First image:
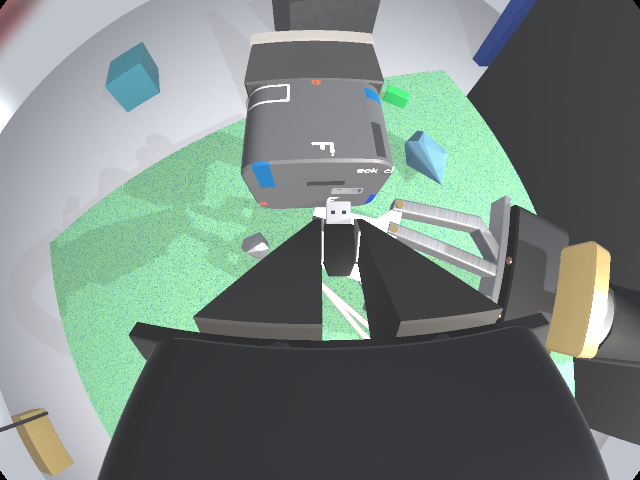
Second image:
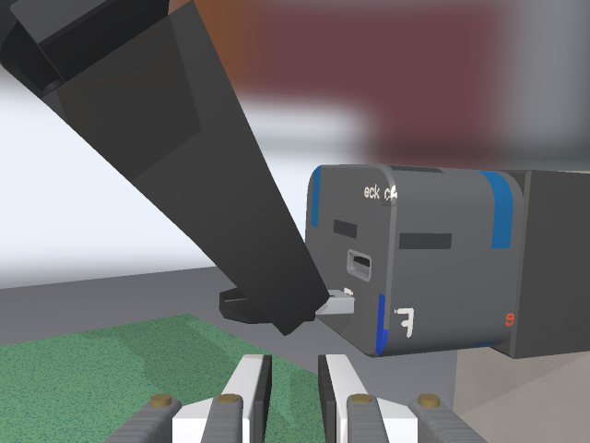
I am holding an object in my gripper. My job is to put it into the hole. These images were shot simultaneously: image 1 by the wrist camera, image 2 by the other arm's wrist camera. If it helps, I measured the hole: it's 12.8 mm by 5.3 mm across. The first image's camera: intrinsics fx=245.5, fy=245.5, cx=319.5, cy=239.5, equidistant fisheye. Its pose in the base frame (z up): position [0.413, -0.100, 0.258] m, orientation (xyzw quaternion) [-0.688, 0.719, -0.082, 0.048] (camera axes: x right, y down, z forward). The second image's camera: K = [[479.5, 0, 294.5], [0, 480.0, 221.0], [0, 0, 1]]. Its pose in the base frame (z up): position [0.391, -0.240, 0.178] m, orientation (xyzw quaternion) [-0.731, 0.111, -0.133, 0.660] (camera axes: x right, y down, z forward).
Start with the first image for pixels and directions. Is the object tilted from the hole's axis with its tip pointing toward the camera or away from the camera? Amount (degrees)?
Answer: Away, 1°
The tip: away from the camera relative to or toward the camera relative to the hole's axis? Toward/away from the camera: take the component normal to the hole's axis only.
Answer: Away
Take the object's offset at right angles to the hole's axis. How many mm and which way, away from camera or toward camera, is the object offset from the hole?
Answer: 11 mm away from the camera.
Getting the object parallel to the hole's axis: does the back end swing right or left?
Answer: Right
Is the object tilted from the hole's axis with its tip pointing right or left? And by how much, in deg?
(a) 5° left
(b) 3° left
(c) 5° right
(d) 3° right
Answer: d
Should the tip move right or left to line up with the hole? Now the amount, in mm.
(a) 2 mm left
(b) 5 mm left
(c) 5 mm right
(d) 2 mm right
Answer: c
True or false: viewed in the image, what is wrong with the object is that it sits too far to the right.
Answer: False
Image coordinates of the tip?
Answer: (337, 202)
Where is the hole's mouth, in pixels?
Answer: (346, 190)
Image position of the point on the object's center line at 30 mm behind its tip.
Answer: (338, 262)
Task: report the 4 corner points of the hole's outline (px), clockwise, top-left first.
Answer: (333, 189), (361, 188), (359, 192), (332, 193)
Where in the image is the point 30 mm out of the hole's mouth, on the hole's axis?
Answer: (351, 255)
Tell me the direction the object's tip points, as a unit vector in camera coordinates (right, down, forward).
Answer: [0.00, -0.98, 0.19]
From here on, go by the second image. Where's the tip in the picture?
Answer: (346, 301)
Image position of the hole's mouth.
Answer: (358, 264)
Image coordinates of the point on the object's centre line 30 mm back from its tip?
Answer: (245, 304)
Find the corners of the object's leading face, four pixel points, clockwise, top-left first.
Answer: (338, 289), (355, 297), (354, 313), (338, 304)
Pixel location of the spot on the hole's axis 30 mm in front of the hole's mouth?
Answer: (257, 266)
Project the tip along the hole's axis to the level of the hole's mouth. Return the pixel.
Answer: (351, 300)
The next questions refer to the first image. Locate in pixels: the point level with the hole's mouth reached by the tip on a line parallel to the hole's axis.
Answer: (337, 199)
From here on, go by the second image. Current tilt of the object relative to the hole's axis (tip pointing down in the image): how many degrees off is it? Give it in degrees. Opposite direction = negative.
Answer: 1
